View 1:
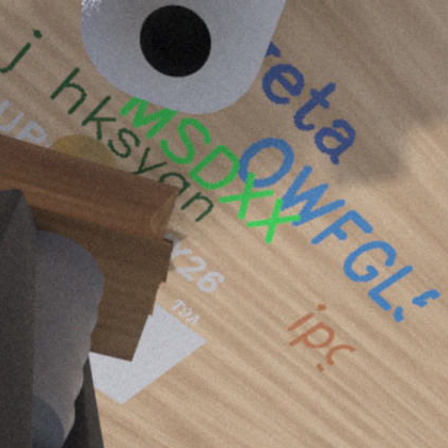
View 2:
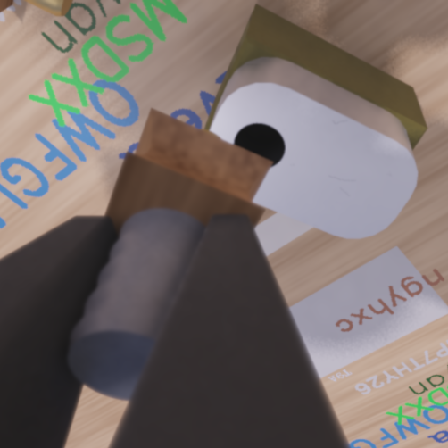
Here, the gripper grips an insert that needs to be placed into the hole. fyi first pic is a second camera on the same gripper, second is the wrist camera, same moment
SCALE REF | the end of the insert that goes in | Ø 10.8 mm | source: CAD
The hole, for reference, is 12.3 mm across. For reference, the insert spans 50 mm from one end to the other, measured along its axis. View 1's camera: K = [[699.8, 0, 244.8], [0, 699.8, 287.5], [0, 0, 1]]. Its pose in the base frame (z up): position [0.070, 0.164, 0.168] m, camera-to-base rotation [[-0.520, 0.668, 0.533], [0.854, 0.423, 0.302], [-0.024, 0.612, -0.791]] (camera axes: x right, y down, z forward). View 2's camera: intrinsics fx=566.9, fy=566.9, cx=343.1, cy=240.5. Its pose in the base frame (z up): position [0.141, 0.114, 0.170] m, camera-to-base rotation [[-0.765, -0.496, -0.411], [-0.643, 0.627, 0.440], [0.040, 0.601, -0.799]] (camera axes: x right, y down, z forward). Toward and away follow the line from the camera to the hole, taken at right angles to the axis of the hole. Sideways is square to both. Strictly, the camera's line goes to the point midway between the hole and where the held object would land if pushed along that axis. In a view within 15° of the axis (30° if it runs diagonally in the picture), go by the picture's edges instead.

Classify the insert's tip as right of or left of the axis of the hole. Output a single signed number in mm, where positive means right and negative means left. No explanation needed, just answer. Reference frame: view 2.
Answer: -11.1
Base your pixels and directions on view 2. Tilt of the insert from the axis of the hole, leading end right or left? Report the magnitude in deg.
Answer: Right, 1°
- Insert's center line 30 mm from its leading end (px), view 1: (39, 290)
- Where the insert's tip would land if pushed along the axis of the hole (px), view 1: (113, 93)
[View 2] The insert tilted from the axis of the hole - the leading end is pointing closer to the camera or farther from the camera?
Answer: Closer
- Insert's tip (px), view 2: (202, 151)
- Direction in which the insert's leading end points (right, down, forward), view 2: [-0.01, -0.63, 0.78]
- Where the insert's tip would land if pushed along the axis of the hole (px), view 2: (221, 95)
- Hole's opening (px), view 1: (175, 42)
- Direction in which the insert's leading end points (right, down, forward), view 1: [-0.01, -0.63, 0.78]
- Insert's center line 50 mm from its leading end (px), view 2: (127, 365)
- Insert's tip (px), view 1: (82, 163)
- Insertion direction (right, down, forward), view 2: [-0.04, -0.60, 0.80]
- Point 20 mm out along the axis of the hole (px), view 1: (161, 87)
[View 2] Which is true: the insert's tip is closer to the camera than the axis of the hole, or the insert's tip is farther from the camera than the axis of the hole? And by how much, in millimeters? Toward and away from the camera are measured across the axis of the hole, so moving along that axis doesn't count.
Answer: Closer, 10.0 mm
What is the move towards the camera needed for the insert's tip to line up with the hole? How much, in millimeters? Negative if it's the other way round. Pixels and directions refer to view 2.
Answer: -10.0
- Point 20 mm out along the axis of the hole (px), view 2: (252, 191)
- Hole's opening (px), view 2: (259, 146)
